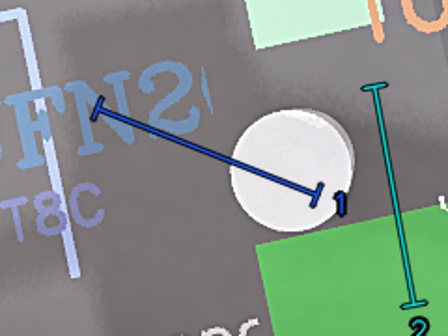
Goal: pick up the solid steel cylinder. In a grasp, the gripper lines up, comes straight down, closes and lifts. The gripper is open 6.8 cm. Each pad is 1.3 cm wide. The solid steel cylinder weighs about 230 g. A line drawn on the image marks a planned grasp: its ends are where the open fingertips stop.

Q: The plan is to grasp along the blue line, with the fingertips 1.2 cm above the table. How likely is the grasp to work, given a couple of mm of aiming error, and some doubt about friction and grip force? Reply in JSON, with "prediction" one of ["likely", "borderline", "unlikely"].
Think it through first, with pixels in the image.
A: Open fingertips: (97, 108) and (316, 195)
Way in: a finger hits the solid steel cylinder at (318, 187).
Answer: {"prediction": "unlikely"}
